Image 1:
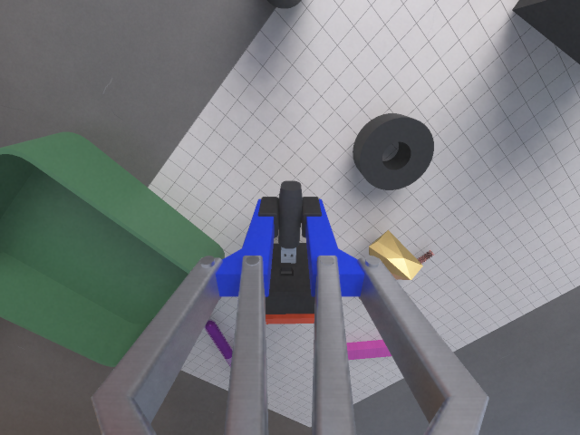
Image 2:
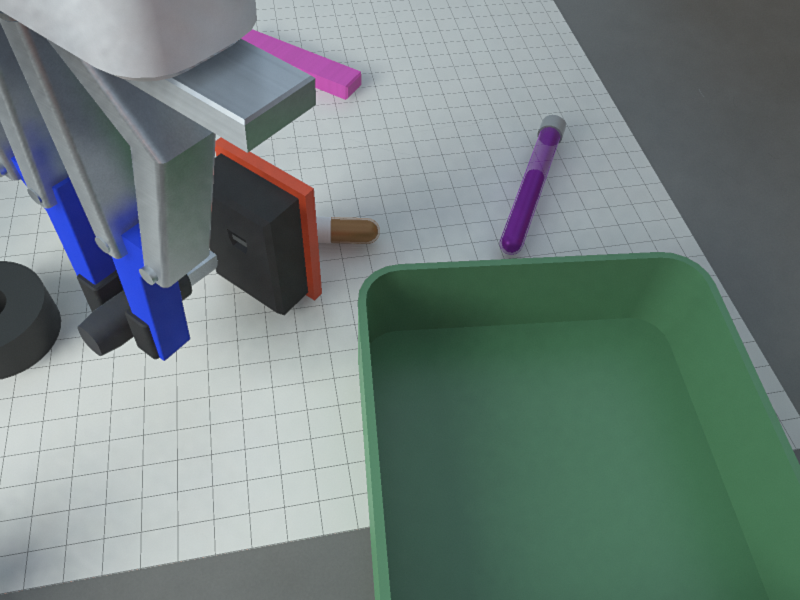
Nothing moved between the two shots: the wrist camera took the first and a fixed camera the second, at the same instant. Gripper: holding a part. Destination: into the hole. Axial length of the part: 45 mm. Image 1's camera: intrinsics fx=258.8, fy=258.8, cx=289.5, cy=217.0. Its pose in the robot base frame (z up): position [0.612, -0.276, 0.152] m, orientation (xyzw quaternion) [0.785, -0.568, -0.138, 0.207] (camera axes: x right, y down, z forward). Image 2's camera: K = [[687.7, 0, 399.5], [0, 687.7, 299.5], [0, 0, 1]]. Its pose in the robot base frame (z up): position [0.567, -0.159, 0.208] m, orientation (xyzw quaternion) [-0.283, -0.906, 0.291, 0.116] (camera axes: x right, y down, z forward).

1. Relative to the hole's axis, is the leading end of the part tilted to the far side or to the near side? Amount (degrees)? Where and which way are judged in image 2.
Far side, 2 deg

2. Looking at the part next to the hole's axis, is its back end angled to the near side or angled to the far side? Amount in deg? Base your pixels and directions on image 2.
Near side, 2 deg

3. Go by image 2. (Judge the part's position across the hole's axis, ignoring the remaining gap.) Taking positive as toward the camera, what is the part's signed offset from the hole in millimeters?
+1.5 mm

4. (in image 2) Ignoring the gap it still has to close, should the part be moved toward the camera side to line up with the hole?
No

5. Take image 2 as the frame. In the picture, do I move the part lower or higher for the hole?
Move it lower in the picture.

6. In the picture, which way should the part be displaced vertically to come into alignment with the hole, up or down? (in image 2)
Down

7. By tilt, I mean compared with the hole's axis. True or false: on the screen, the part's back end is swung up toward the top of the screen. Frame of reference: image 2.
True

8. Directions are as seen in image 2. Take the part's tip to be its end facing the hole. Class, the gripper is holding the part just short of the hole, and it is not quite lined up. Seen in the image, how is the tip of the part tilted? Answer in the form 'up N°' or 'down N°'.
down 4°

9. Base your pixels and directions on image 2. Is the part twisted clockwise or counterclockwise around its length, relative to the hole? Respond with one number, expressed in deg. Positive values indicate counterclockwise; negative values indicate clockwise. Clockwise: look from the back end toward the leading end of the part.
-1
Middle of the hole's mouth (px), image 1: (286, 271)
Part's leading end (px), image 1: (288, 258)
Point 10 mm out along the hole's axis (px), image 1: (286, 257)
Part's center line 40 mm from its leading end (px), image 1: (290, 194)
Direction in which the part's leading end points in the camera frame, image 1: [-0.03, 0.84, 0.54]
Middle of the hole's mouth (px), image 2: (237, 242)
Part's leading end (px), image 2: (209, 256)
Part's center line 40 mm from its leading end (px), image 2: (104, 330)
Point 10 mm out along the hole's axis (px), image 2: (216, 260)
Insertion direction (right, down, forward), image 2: [0.59, -0.64, 0.50]
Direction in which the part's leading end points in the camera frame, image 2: [0.61, -0.58, 0.55]
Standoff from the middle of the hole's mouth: 11.3 mm
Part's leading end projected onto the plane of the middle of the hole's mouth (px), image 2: (234, 235)
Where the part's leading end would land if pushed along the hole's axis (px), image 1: (288, 274)
